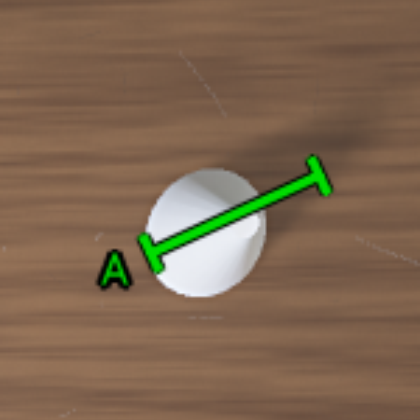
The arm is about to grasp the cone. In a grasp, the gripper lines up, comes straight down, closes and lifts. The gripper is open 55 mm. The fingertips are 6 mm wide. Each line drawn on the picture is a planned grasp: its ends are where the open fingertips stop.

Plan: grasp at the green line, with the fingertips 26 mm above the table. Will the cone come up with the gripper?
Yes
